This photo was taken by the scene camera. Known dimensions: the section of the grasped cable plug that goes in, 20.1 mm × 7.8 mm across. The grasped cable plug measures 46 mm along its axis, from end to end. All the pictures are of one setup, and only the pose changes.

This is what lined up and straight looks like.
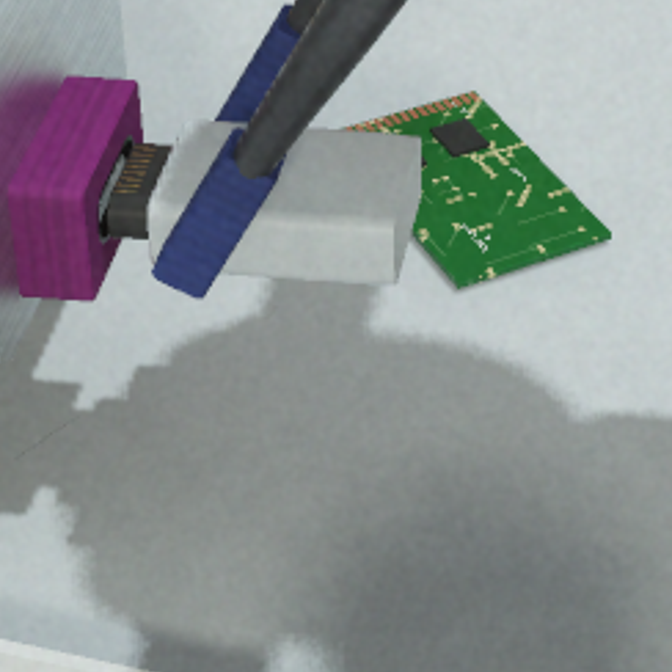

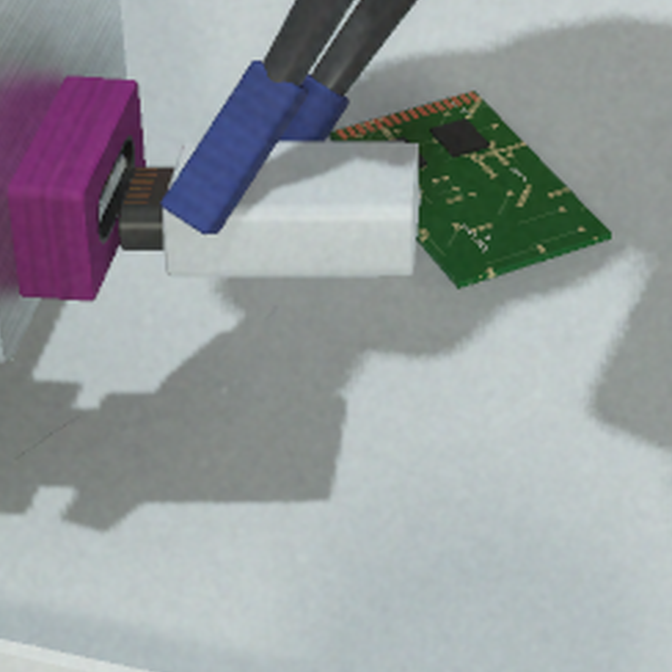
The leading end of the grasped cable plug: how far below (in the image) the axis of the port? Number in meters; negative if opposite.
+0.0030

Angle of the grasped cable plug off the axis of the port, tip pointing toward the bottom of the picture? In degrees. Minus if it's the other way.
+4.3

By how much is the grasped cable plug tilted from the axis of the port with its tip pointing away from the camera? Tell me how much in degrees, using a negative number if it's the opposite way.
-5.4

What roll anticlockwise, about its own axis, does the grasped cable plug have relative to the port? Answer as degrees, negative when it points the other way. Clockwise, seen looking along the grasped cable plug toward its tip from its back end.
-9.2

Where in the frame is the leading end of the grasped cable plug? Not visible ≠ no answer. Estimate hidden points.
(128, 208)

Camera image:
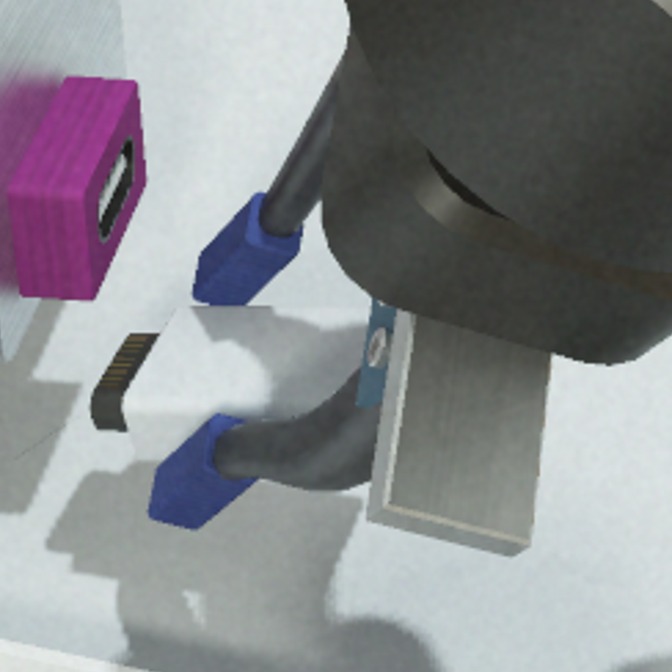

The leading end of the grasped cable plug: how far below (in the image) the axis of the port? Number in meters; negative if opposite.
+0.0305

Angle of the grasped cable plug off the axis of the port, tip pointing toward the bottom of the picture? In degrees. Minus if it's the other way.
+3.7

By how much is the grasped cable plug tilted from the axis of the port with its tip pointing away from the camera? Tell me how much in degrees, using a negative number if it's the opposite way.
+11.0

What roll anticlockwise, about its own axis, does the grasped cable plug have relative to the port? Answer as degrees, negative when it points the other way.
-1.1

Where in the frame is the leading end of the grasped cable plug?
(115, 381)
